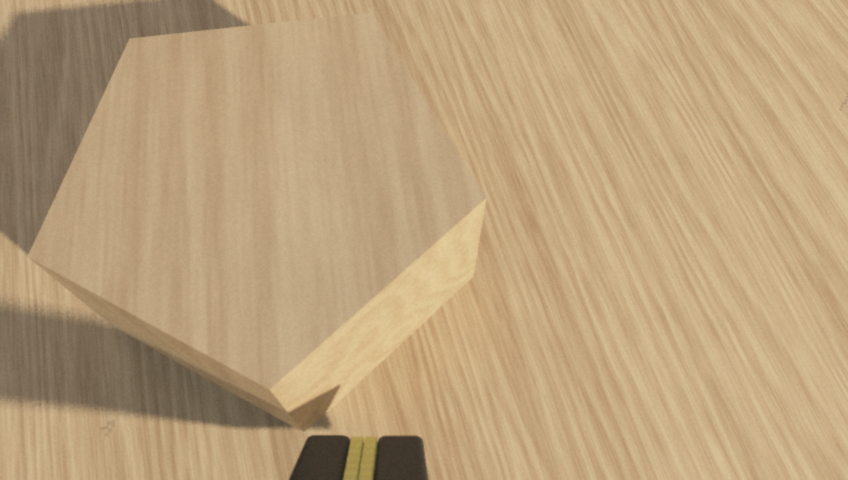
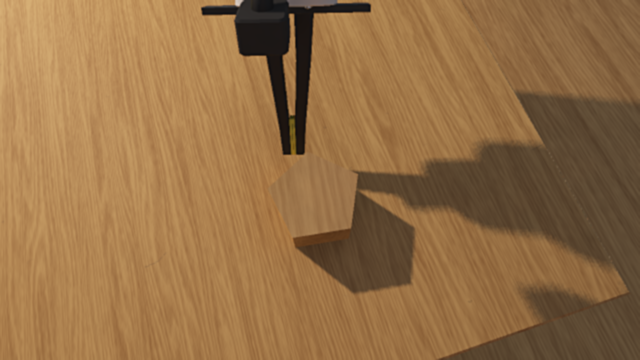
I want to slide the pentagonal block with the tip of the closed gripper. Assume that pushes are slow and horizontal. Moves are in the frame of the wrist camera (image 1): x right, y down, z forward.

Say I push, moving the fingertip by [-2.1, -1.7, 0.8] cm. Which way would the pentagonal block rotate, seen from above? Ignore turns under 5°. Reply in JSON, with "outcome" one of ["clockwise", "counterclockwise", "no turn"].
{"outcome": "clockwise"}

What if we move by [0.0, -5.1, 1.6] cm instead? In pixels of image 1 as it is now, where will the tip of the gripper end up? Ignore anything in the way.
[372, 174]

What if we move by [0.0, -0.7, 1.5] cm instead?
[371, 403]
